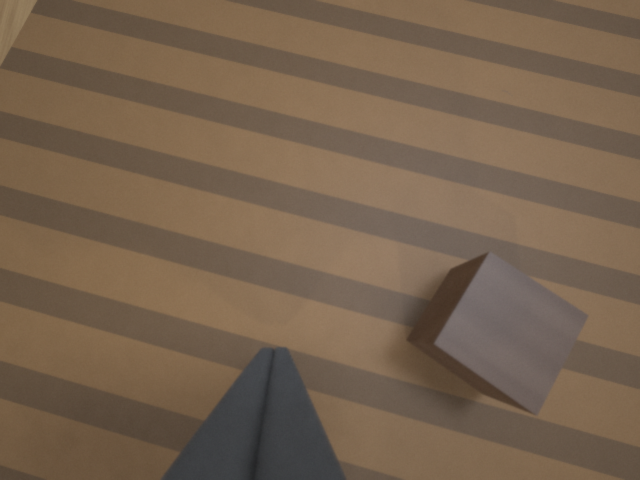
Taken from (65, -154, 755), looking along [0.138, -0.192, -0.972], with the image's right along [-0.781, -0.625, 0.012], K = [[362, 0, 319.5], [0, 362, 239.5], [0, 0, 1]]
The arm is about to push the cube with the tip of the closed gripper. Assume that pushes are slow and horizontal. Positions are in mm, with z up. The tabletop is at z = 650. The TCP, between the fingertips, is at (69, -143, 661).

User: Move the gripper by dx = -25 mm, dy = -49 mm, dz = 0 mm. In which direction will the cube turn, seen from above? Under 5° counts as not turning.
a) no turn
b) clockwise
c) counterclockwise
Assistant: b

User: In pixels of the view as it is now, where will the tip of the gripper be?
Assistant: (469, 268)

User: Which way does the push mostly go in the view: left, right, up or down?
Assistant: right

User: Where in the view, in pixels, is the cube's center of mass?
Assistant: (486, 329)

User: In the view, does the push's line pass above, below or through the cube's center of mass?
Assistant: Above it

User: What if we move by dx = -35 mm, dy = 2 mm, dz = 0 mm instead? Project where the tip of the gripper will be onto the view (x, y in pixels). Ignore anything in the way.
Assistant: (386, 466)

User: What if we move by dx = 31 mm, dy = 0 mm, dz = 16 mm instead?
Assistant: (154, 269)

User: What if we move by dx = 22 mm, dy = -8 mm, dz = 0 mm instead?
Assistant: (230, 273)
